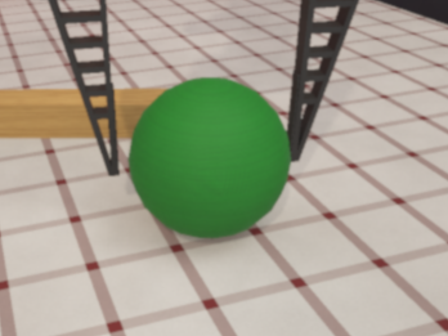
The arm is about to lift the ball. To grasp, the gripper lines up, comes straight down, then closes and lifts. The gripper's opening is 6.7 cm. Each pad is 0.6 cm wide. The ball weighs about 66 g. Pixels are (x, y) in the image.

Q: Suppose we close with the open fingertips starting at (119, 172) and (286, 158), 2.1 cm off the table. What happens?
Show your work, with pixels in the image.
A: Way in: clear.
The fingers overlap it by 3.7 cm from their tips.
Width at the pads: 5.7 cm
Once gripped, the pads press on it about 10° from head-on.
Weight: about 66 g
Center of mass: (208, 158), 1.0 cm horizontally from the middle of where it's gripped
The pads can hold that.
Answer: It's held firmly, and lifts cleanly.
